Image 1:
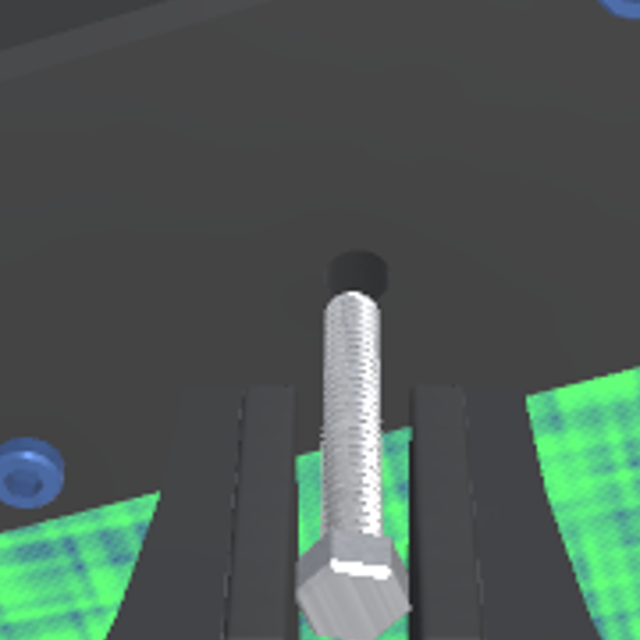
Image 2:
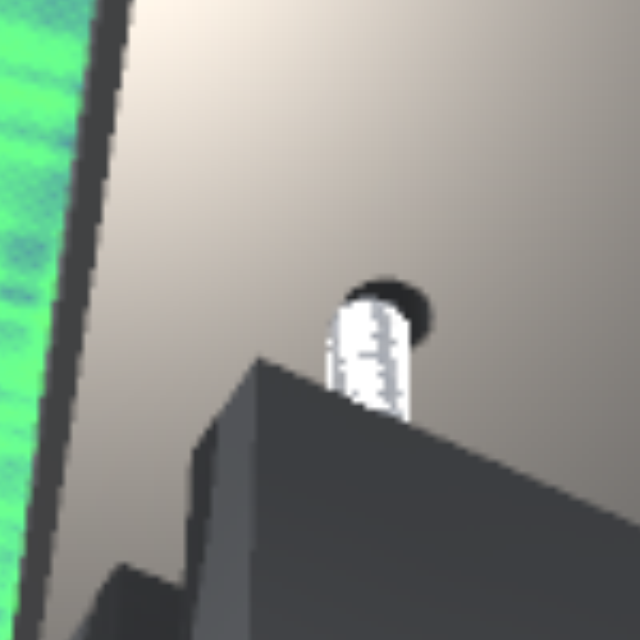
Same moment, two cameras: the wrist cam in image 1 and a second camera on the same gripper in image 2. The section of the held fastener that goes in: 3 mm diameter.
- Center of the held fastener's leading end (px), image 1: (352, 312)
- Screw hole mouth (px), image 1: (357, 276)
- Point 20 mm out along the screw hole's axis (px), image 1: (359, 572)
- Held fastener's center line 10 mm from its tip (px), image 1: (352, 449)
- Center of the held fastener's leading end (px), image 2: (367, 327)
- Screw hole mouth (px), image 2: (386, 317)
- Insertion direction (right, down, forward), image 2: [-0.09, -0.66, 0.74]
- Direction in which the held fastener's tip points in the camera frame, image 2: [-0.09, -0.66, 0.74]
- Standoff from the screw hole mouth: 1.7 mm
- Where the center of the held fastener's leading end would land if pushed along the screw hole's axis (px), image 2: (367, 301)
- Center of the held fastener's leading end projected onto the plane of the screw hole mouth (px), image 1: (352, 291)

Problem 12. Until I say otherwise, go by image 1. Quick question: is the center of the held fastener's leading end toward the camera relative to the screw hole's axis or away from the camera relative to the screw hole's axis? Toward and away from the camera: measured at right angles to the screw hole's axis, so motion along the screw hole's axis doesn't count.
Away

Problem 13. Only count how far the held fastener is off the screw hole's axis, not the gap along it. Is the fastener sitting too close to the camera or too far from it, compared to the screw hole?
Too far
